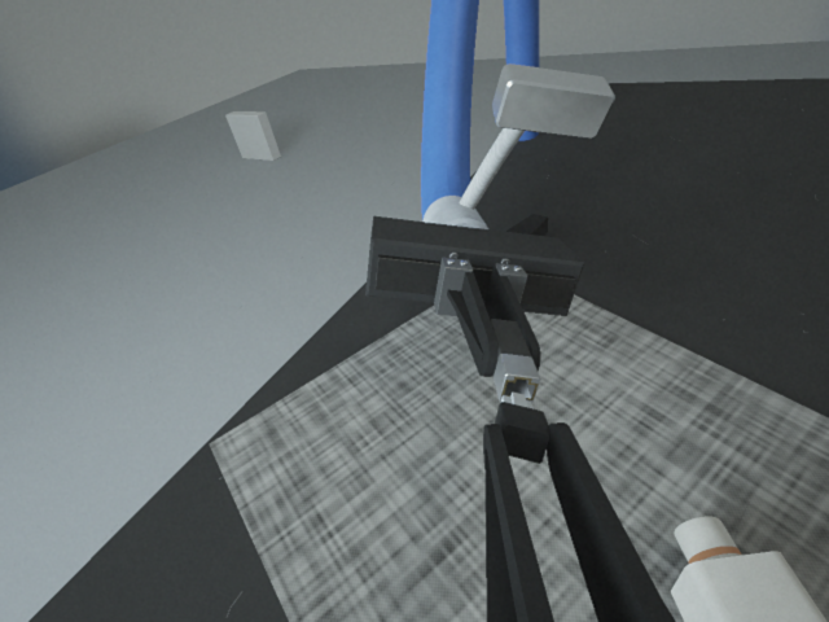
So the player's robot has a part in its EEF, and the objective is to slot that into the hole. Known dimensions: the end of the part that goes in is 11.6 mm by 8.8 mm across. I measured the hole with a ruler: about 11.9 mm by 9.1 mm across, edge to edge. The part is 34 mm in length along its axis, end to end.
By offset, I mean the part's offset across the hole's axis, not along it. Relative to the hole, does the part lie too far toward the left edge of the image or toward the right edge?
It lies too far toward the left edge.

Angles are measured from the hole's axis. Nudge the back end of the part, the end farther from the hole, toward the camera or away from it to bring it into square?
Away from it

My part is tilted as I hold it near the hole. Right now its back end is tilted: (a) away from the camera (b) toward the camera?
b
